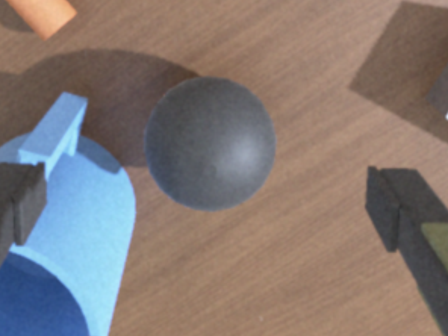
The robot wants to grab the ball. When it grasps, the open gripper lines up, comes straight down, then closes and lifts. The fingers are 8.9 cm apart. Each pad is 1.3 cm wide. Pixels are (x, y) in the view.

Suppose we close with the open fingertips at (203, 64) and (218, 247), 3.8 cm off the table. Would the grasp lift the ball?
Yes.
